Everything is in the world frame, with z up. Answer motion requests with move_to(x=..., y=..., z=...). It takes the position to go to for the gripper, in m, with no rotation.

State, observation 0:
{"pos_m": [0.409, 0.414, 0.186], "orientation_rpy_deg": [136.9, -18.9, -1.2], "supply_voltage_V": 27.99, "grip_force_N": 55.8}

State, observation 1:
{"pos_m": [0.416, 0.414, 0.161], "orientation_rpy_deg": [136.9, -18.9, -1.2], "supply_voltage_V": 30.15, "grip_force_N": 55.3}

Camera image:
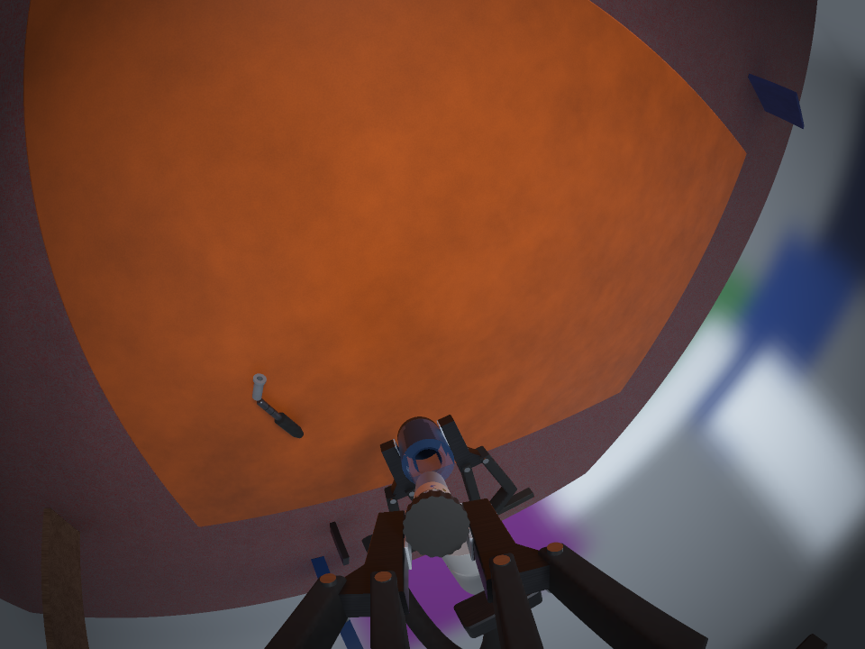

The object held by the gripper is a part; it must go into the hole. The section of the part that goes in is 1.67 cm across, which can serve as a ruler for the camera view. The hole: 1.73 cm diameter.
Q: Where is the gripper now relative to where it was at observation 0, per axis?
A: [0.007, 0.000, -0.025]
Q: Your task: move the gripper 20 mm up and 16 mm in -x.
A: move_to(x=0.400, y=0.414, z=0.181)
